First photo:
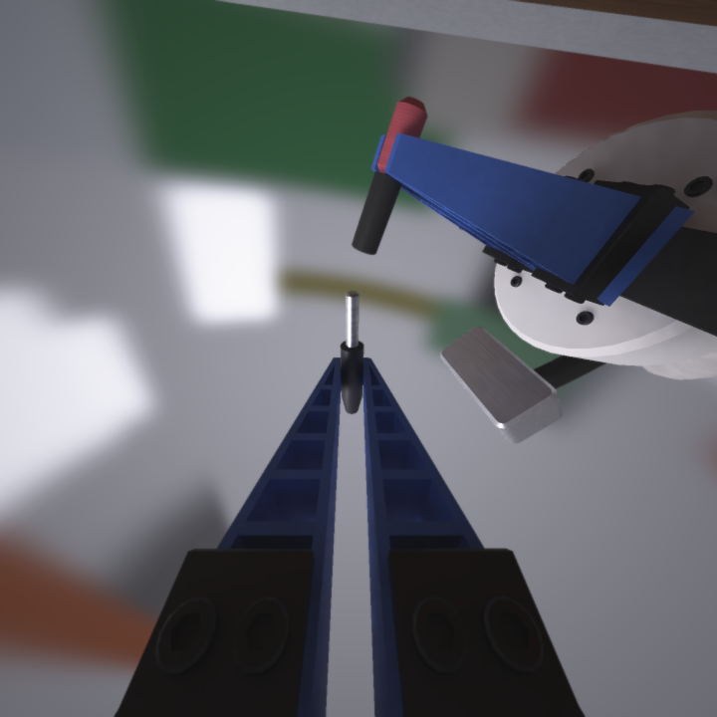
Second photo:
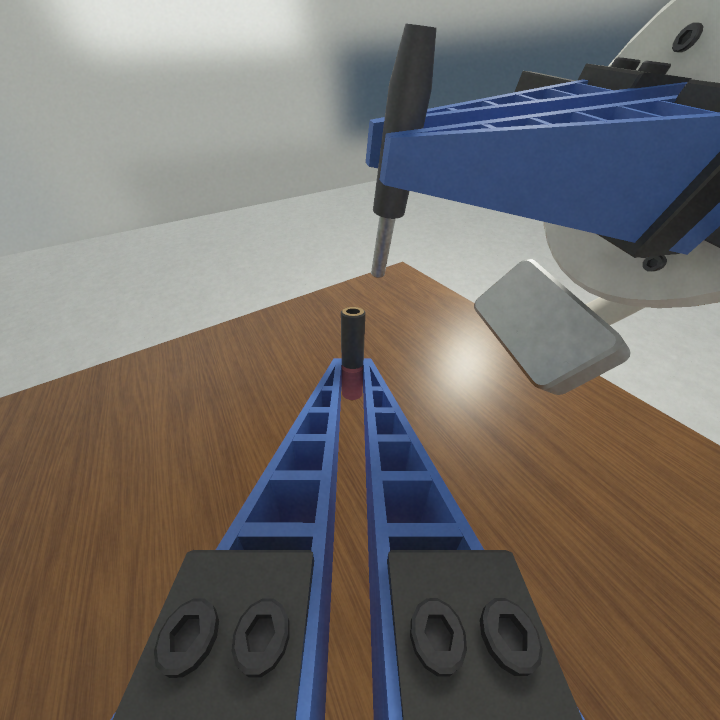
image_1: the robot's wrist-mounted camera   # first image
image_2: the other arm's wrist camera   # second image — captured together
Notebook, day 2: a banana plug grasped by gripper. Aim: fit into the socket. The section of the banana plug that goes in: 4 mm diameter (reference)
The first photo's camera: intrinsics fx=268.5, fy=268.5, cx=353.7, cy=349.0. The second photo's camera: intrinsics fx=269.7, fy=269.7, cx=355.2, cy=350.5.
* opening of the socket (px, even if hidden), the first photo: [363, 250]
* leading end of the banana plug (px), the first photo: [352, 292]
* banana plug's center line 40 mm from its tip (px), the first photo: [351, 396]
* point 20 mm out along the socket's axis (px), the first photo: [342, 310]
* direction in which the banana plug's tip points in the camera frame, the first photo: [0.01, -0.84, -0.54]
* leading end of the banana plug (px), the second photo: [377, 275]
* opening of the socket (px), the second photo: [353, 311]
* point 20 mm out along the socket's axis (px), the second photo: [353, 242]
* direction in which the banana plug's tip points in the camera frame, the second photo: [-0.09, 0.64, 0.77]
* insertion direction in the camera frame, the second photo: [-0.02, 0.85, 0.53]
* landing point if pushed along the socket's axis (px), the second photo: [375, 309]
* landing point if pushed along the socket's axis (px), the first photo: [365, 256]

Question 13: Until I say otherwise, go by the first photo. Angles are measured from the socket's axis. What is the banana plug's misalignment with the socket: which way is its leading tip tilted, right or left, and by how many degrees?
Left, 18 degrees

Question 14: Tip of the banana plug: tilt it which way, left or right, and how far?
18° to the right

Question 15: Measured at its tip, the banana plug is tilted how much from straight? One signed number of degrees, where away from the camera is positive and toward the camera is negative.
-3°

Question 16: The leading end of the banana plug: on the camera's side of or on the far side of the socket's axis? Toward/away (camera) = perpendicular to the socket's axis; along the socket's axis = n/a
camera's side

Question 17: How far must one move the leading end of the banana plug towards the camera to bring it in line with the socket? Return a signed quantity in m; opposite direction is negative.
-0.007
